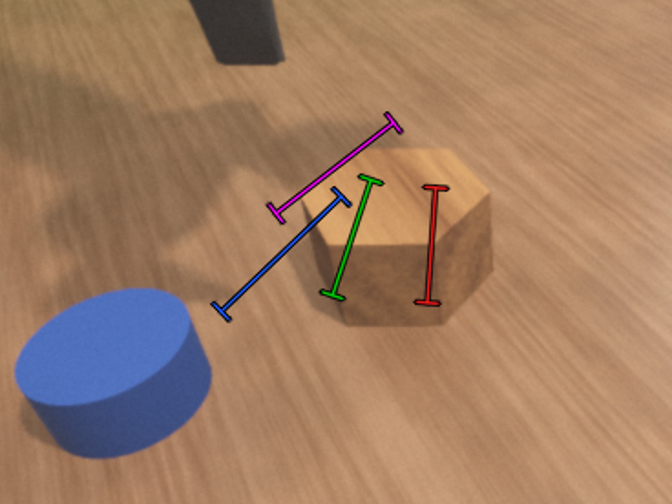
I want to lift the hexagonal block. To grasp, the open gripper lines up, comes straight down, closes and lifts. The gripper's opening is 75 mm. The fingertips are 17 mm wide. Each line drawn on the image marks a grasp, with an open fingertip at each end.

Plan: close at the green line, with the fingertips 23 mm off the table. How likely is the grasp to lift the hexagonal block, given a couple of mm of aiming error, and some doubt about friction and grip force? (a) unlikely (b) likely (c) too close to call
b
